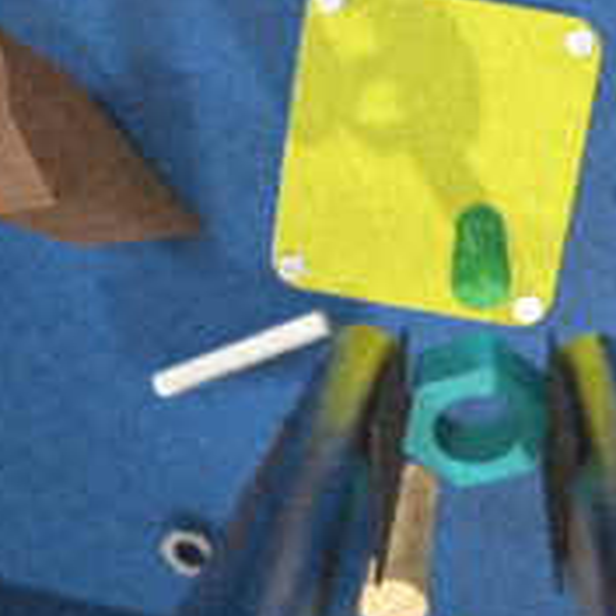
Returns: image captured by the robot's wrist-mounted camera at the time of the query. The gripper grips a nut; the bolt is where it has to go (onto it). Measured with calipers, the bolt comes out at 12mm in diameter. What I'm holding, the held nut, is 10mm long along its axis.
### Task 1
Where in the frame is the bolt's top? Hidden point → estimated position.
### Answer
(480, 282)
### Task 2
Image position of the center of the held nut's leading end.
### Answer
(474, 391)
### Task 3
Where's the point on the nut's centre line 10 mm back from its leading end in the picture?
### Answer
(476, 429)
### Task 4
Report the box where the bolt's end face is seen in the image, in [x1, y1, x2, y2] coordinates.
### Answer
[449, 253, 510, 311]
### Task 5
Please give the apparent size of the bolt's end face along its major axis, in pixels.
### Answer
61 px
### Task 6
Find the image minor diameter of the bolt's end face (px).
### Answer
57 px
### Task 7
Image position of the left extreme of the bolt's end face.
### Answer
(449, 282)
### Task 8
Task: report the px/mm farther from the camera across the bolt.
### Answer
5.0
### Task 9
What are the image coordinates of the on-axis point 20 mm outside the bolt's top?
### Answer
(480, 320)
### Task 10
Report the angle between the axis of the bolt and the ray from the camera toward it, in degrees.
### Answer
18 deg
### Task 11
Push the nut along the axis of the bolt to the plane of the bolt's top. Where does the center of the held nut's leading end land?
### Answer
(475, 316)
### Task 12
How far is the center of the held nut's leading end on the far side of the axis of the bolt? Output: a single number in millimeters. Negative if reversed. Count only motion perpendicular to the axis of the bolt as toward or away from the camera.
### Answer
7
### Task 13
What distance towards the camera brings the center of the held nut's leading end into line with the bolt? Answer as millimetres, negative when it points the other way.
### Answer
7
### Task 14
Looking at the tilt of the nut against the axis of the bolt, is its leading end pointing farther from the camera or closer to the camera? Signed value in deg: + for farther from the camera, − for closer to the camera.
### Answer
-8
